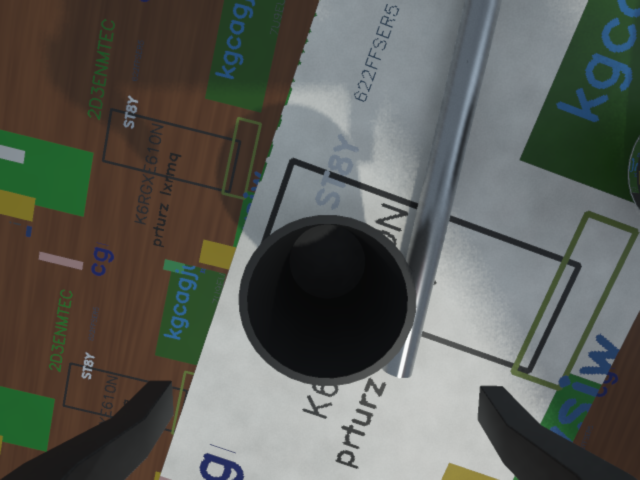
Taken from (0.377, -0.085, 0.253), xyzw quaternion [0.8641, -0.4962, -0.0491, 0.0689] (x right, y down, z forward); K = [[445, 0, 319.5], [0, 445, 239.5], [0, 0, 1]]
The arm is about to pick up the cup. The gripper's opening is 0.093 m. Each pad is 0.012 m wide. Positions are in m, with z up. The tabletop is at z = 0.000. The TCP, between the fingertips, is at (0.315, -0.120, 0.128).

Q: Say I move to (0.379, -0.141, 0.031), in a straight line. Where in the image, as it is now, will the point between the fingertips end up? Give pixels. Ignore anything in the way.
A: (427, 217)

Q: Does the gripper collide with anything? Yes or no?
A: Yes

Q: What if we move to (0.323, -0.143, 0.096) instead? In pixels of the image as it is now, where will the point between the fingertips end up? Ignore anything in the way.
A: (388, 367)

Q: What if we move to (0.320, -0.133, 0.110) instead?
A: (364, 380)
